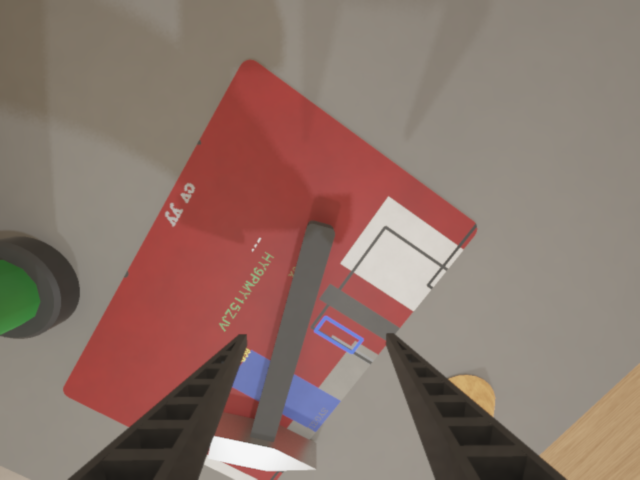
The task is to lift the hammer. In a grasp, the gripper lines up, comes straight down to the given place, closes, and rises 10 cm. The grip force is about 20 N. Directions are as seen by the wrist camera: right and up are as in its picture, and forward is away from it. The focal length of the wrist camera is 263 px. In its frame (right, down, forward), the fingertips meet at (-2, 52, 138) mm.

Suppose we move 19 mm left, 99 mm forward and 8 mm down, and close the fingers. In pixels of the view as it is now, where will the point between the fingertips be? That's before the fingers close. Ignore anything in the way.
(296, 306)

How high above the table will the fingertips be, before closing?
12 mm

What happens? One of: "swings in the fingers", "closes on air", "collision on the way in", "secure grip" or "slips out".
swings in the fingers
